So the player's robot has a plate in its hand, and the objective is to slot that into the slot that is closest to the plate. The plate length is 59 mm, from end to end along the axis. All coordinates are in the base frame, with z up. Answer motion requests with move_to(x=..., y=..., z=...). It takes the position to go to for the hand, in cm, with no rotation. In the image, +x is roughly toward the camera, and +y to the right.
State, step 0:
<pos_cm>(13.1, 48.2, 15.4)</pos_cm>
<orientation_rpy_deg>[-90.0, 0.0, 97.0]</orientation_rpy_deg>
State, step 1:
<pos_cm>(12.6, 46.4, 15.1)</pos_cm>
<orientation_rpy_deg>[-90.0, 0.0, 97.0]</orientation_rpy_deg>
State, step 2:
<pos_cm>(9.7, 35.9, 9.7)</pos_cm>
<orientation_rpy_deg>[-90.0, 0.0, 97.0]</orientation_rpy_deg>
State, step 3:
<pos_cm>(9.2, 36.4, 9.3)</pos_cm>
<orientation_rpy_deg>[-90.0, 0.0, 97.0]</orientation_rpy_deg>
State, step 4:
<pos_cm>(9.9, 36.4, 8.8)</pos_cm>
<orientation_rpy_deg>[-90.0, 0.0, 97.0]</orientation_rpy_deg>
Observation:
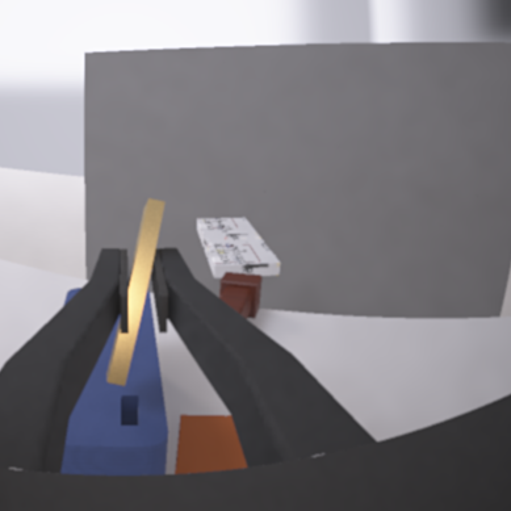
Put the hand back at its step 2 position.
move_to(x=9.7, y=35.9, z=9.7)

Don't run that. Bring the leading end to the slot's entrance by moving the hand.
move_to(x=10.0, y=36.9, z=7.7)
